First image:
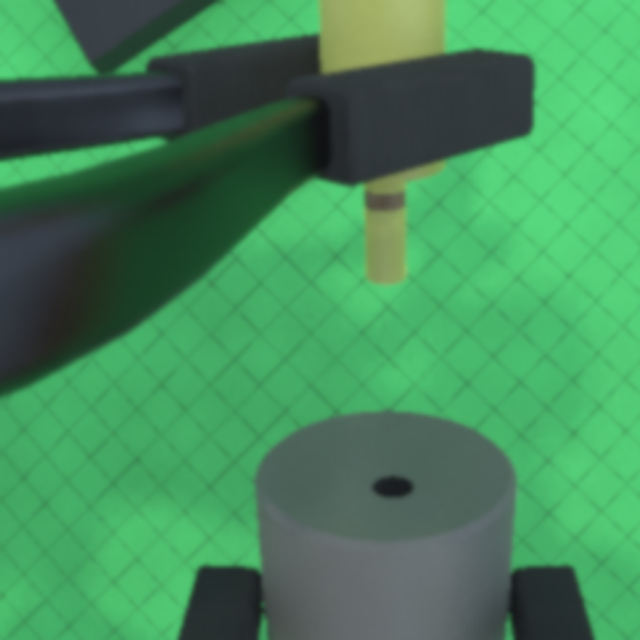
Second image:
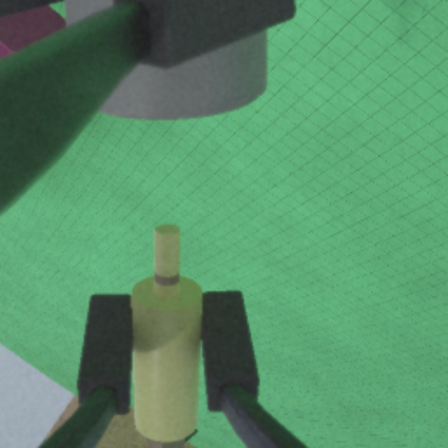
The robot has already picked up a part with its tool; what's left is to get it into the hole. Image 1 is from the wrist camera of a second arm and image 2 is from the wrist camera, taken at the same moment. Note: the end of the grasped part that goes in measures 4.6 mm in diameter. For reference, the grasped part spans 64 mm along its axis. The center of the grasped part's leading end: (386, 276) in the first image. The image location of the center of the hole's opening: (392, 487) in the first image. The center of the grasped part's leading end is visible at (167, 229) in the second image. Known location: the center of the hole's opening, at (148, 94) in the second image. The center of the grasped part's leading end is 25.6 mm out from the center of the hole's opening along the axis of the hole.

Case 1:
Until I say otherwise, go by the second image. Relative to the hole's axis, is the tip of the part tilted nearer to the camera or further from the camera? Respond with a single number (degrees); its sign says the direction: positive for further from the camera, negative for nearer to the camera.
2
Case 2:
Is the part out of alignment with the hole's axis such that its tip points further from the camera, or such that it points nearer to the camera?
Further
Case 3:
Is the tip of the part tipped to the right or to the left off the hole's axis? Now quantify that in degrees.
1° right
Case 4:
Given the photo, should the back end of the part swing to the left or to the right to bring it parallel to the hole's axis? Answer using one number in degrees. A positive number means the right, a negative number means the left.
1
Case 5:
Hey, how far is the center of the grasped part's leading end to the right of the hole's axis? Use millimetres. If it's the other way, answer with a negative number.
3
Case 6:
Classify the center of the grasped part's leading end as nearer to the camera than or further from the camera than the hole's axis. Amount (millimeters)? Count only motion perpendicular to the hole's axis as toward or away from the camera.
2 mm further
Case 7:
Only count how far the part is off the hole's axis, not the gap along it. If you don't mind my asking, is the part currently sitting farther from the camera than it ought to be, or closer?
farther
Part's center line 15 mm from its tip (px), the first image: (384, 146)
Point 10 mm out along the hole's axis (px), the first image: (392, 413)
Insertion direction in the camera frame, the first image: [0.00, 0.96, 0.28]
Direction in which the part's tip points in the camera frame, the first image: [0.01, 0.95, 0.32]
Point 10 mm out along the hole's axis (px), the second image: (150, 151)
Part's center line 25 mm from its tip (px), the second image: (166, 343)
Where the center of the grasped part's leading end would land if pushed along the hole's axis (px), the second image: (163, 90)
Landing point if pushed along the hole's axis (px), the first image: (386, 474)
